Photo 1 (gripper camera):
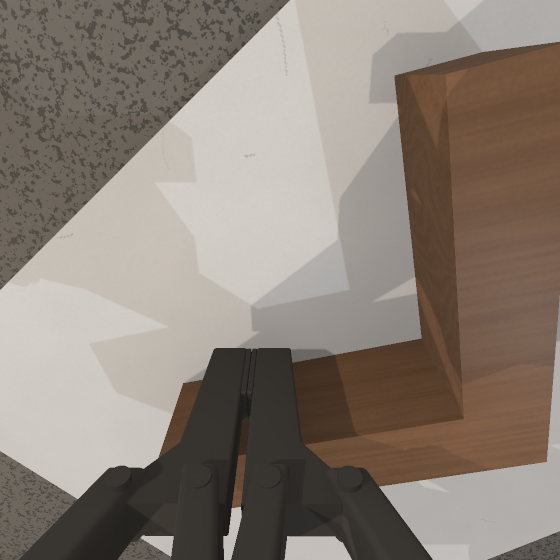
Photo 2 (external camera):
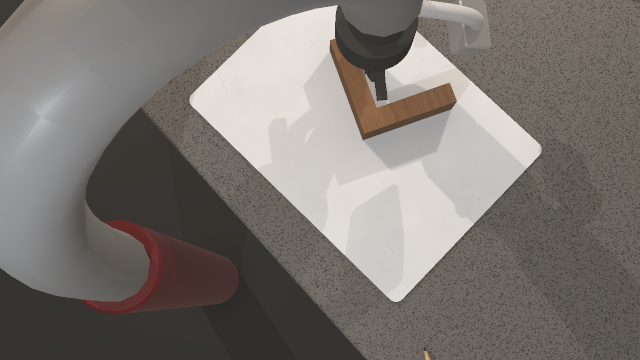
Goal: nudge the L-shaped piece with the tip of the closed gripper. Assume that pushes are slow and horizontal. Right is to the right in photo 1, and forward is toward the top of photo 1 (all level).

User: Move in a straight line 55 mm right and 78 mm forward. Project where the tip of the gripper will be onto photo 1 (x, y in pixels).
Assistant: (513, 53)

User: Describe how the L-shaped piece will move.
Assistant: It slides, and turns clockwise by about 20° (seen from above).

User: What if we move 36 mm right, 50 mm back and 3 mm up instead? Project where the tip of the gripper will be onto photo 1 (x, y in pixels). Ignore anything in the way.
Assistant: (363, 484)
